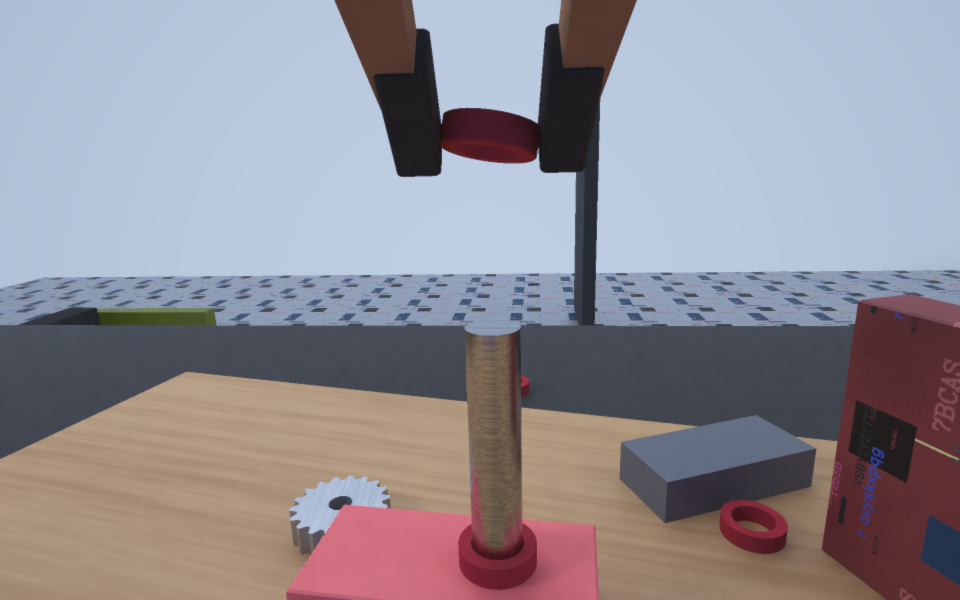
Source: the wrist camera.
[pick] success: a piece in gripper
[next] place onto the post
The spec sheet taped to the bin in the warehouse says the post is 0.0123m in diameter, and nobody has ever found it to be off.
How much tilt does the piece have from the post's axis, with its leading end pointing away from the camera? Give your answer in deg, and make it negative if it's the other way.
-11
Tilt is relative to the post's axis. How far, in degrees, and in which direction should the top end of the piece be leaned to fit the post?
9° to the left
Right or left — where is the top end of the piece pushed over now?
It is pushed over to the right.
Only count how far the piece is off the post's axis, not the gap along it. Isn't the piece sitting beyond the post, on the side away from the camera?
No
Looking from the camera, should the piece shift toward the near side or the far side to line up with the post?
Far side
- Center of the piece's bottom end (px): x=487, y=152
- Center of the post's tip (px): x=492, y=326
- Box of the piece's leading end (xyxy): [439, 139, 536, 163]
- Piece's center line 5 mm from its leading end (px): x=491, y=126
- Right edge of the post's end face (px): x=520, y=326
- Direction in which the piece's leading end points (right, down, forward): [-0.14, 0.99, 0.06]
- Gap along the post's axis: 36.8 mm
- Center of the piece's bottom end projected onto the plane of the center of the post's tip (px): x=491, y=333
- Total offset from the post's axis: 4.6 mm
